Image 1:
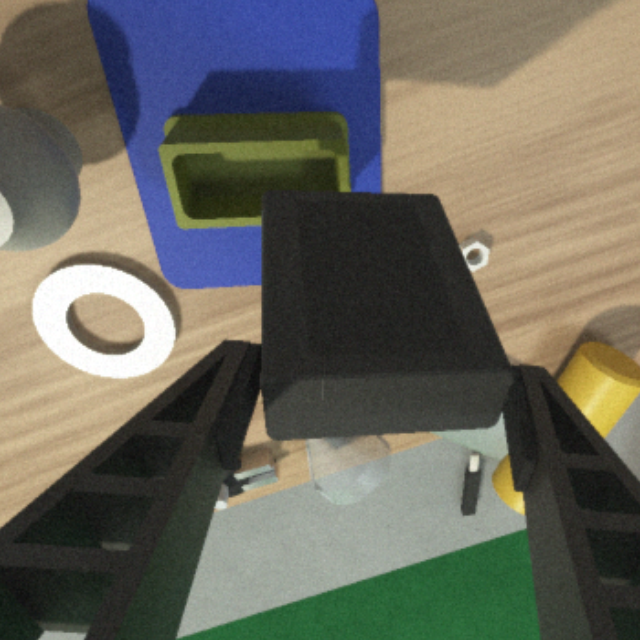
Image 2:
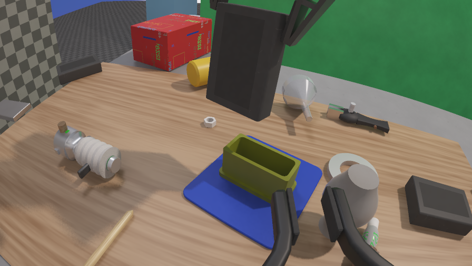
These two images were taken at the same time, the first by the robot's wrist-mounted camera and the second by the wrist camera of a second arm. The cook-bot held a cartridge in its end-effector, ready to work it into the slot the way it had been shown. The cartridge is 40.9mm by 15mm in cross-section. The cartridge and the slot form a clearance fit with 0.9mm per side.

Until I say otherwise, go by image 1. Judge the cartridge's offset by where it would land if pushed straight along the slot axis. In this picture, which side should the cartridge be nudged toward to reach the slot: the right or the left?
It should be nudged toward the left.

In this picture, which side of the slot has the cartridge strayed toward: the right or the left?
It has strayed toward the right.

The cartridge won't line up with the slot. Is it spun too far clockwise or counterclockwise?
It's spun 4.2° too far clockwise.

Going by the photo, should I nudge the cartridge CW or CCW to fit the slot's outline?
Nudge it 4.2° CCW.

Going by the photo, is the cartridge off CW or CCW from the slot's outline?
It's off 4.2° CW.

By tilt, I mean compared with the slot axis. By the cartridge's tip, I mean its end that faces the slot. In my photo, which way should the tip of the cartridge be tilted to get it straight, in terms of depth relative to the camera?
Away from the camera

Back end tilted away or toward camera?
away

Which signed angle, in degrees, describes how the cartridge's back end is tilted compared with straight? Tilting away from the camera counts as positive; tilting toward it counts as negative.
+8.8°
